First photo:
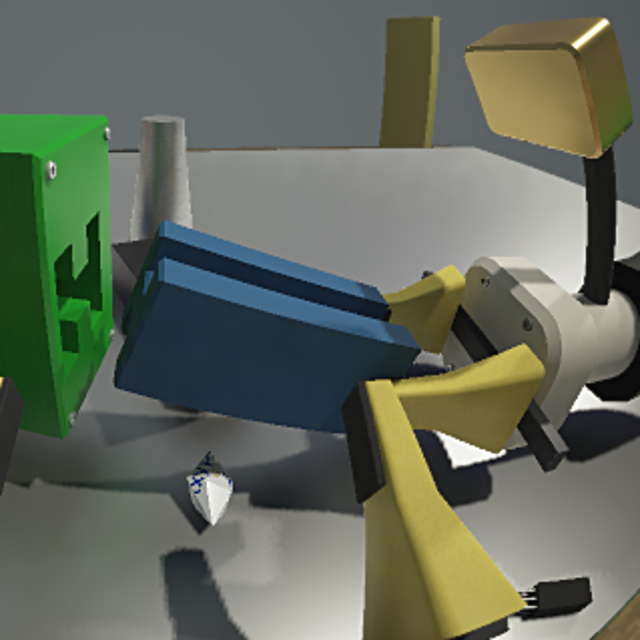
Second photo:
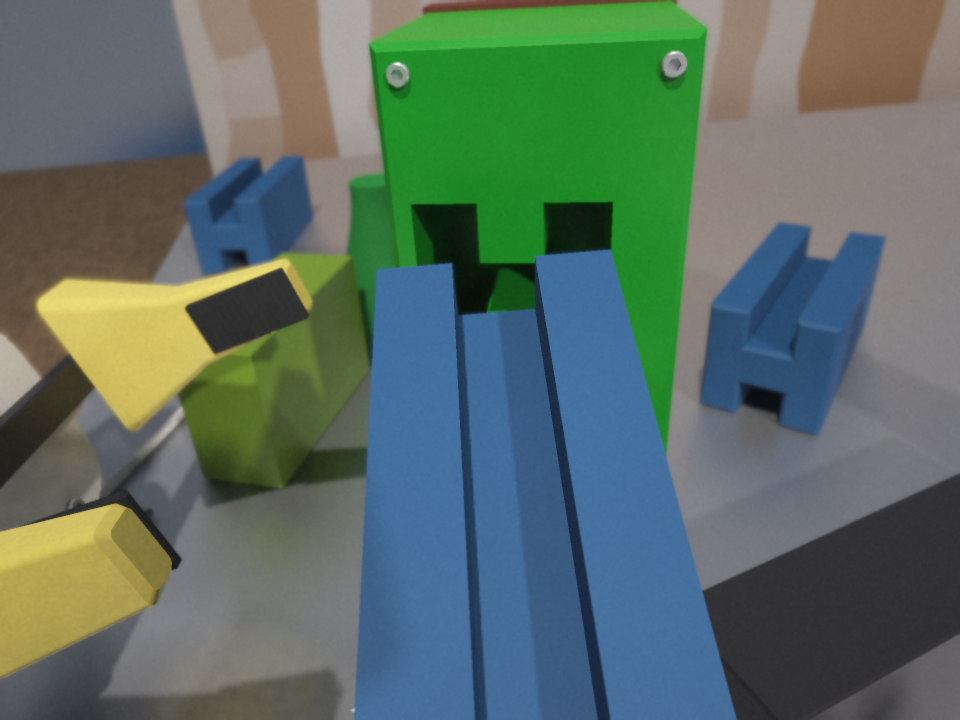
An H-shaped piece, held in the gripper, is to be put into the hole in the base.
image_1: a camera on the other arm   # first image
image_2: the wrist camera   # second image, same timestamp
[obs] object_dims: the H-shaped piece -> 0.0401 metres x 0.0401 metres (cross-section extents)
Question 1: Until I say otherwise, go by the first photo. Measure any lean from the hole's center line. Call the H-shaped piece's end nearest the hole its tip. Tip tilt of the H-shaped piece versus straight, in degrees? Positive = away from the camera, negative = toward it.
-18°
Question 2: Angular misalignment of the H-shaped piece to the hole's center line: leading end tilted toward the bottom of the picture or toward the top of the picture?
Up
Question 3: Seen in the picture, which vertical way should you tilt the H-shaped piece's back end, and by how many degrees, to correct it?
Up, 11°
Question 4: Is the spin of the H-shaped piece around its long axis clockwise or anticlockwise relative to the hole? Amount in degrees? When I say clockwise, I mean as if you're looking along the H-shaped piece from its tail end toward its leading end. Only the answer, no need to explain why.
0 deg
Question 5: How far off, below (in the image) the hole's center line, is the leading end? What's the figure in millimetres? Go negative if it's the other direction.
0.3
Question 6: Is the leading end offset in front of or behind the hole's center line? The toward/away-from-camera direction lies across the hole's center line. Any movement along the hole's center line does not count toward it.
In front
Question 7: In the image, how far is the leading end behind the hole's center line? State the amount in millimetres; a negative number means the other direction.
-1.4
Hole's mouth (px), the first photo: (82, 291)
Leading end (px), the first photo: (137, 299)
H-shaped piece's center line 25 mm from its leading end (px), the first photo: (212, 321)
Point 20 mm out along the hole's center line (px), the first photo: (143, 299)
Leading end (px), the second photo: (497, 333)
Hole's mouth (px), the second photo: (512, 295)
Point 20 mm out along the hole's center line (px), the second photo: (504, 339)
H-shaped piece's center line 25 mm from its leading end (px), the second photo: (508, 441)
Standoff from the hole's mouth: 18.4 mm
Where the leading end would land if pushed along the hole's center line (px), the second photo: (506, 293)
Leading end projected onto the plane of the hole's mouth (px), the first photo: (81, 292)
